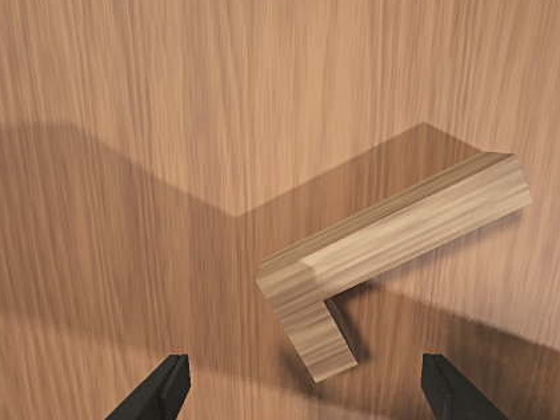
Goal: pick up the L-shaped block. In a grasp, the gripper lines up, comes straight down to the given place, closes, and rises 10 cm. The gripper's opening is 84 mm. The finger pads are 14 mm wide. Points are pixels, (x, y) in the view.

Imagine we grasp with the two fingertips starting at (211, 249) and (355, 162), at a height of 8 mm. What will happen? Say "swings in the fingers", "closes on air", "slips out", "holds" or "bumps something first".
closes on air
